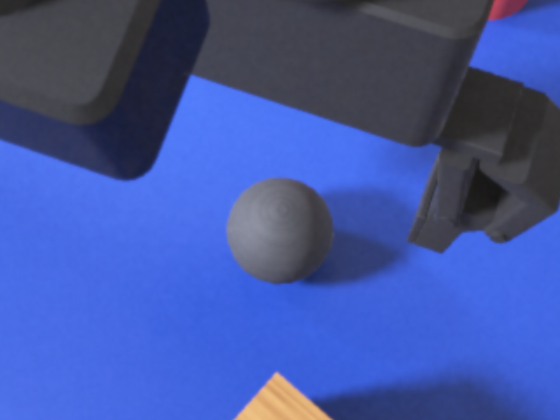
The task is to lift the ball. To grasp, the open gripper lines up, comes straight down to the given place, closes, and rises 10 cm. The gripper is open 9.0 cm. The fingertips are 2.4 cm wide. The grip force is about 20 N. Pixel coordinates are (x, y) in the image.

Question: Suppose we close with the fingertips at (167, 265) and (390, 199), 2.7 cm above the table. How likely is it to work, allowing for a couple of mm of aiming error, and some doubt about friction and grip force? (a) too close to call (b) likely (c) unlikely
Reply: a
